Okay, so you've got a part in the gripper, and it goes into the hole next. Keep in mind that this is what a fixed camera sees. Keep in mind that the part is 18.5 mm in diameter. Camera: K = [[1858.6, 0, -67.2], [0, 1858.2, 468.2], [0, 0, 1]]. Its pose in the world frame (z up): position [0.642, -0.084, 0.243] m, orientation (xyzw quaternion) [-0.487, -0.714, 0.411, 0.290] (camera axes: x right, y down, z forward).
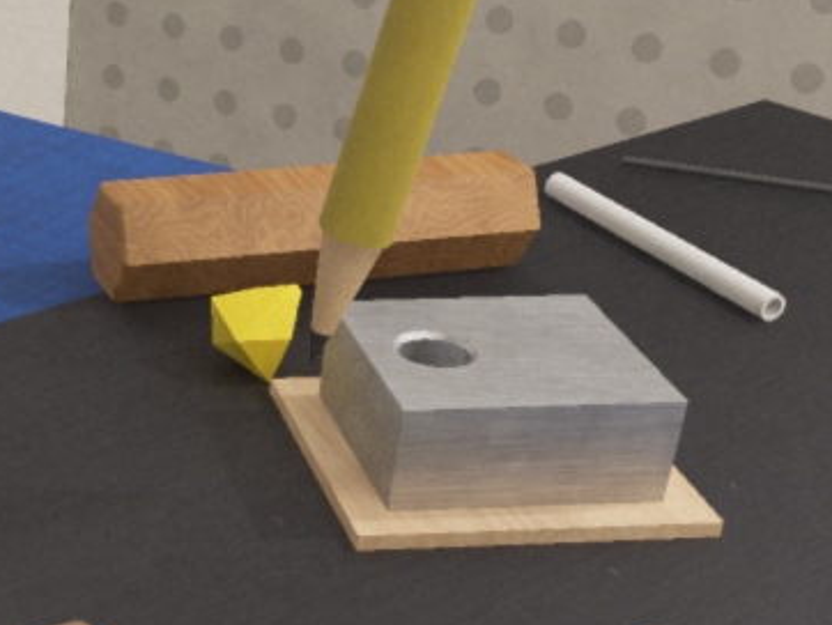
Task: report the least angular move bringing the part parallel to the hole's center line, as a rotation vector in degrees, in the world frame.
[10, 4, 0]

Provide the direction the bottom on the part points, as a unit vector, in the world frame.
[0.06, -0.17, -0.98]

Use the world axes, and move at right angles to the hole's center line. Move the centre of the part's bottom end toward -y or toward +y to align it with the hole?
+y

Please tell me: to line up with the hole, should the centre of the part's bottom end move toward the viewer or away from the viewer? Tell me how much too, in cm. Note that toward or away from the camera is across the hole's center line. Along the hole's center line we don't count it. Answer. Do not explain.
Away, 2.17 cm

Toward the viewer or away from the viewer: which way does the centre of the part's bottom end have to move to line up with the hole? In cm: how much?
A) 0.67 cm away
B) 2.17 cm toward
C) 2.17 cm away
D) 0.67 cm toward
C

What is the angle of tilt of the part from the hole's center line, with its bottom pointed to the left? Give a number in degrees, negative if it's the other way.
+10

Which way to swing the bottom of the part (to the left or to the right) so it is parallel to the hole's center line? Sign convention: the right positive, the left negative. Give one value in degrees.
+10

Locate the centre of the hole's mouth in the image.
(435, 349)

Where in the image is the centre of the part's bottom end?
(311, 361)

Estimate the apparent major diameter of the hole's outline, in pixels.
75 px

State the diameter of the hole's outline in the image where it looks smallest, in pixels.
31 px

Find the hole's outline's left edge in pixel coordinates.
(398, 344)

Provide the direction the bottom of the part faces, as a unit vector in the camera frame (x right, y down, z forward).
[-0.20, 0.85, 0.49]

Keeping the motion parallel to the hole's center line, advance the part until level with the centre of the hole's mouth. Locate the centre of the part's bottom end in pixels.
(310, 370)

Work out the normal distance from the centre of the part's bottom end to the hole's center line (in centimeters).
3.72 cm
